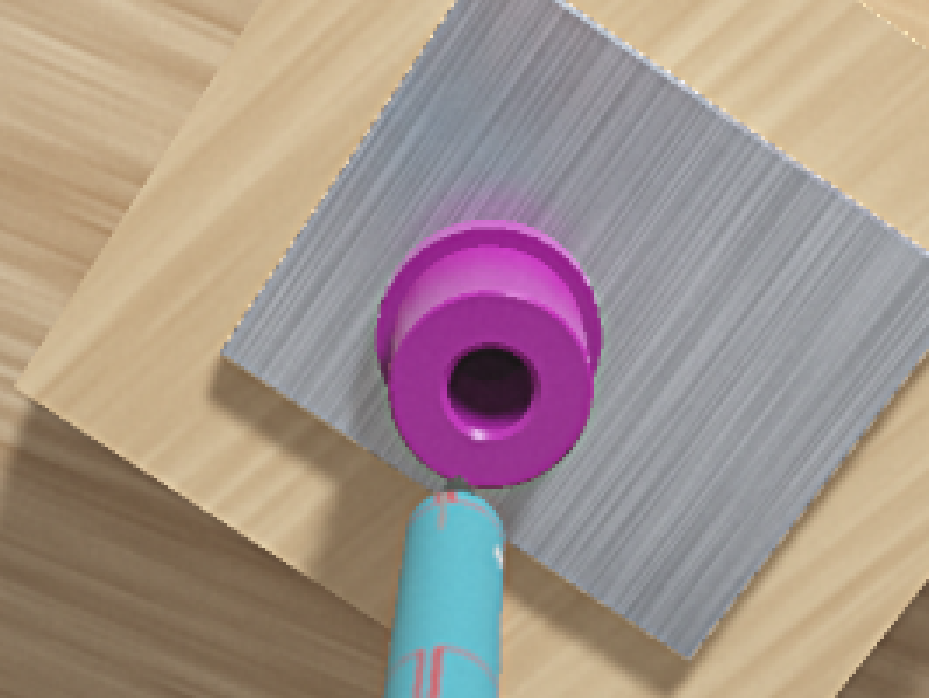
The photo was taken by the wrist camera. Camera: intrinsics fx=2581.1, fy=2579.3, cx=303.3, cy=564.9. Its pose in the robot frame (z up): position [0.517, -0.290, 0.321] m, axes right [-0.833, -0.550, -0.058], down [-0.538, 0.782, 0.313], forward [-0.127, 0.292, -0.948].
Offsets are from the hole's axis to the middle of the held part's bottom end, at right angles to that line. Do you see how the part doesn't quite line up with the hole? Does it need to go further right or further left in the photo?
It needs to go further right.
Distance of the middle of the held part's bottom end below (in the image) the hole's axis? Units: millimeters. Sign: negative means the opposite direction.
+0.1
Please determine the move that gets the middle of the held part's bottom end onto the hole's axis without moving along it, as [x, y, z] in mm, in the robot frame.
[-2.5, -1.8, 0.0]
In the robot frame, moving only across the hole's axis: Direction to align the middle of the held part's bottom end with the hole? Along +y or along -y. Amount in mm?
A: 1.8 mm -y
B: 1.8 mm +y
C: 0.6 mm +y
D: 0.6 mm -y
A
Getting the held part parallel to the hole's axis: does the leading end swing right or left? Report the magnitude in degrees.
1° left
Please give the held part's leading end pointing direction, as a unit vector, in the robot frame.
[0.00, -0.04, -1.00]
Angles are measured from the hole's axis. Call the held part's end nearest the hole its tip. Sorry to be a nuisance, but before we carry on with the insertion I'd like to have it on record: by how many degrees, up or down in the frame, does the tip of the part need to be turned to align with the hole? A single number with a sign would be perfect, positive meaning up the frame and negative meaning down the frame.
-2°
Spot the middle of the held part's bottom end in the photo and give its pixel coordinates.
[459, 479]
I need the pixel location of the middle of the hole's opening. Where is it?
[490, 391]
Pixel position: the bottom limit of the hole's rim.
[489, 433]
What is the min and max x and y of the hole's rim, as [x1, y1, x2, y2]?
[447, 349, 533, 433]
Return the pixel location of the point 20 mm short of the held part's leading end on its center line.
[453, 555]
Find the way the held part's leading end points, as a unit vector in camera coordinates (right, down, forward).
[0.08, -0.35, 0.93]
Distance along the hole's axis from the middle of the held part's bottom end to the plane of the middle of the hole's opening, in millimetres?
Can't tell exactly from nearly end-on: probably 21 to 48 mm. A side view would settle it.
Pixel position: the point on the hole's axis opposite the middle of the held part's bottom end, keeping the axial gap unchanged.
[494, 478]
